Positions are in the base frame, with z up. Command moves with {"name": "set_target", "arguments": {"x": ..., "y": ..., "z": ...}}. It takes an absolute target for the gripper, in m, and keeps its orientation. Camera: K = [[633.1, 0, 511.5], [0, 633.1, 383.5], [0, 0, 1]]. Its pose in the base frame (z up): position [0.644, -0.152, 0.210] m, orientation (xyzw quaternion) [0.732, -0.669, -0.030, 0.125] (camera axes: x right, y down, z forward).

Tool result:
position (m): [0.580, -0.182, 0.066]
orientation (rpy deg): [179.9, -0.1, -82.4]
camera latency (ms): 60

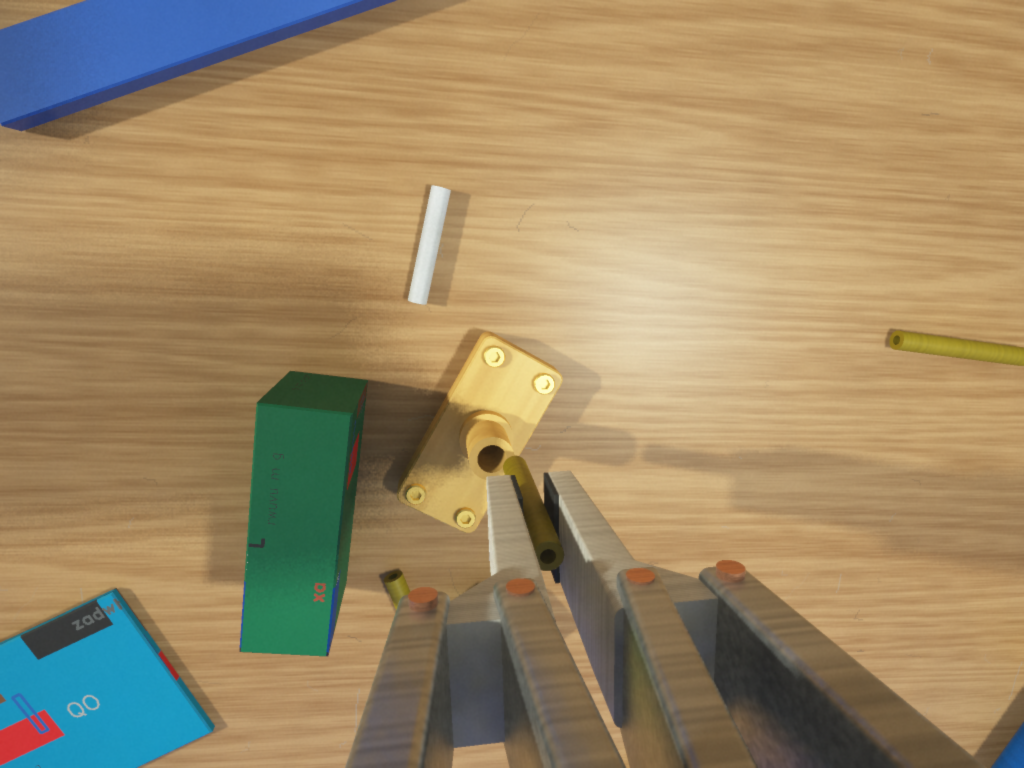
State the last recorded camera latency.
60 ms

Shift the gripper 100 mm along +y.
{"name": "set_target", "arguments": {"x": 0.580, "y": -0.082, "z": 0.066}}

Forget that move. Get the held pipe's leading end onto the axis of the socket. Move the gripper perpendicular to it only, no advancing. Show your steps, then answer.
Now at [0.580, -0.182, 0.066]
Move by [0.001, 0.006, 0.000]
x: 0.580 + 0.001 = 0.581
y: -0.182 + 0.006 = -0.176
z: 0.066 + 0.000 = 0.066
Answer: {"name": "set_target", "arguments": {"x": 0.581, "y": -0.176, "z": 0.066}}
